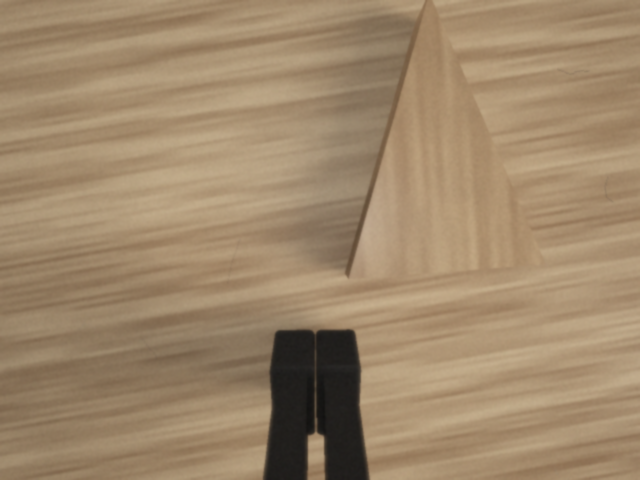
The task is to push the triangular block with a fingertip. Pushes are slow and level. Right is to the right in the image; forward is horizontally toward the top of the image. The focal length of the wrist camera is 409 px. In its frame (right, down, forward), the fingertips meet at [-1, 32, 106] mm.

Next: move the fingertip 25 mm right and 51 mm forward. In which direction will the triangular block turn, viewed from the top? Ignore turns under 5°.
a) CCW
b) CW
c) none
b

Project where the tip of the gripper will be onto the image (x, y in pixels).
[412, 166]

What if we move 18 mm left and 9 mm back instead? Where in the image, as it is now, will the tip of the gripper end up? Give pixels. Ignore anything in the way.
[246, 396]
